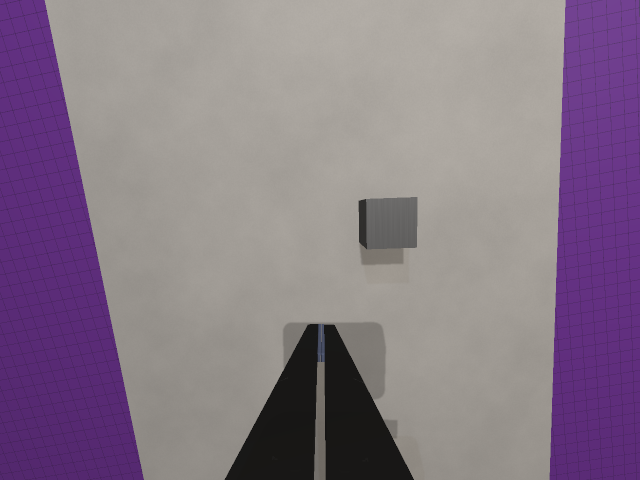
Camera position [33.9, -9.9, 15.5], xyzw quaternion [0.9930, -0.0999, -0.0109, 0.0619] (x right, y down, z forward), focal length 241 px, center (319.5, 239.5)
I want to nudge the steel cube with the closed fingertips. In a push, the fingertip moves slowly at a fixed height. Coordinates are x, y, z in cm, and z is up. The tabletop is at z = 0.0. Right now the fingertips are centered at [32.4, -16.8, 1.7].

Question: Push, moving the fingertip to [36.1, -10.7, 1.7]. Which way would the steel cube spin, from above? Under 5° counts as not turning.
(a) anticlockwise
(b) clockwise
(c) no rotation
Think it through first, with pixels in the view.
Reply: The push goes from [321, 327] to [362, 215].
In the view, it goes mostly up.
The center of mass is at [385, 222].
The push's line passes left of the center of mass.
Pushing up, left of the center of mass, turns it clockwise.
Answer: b
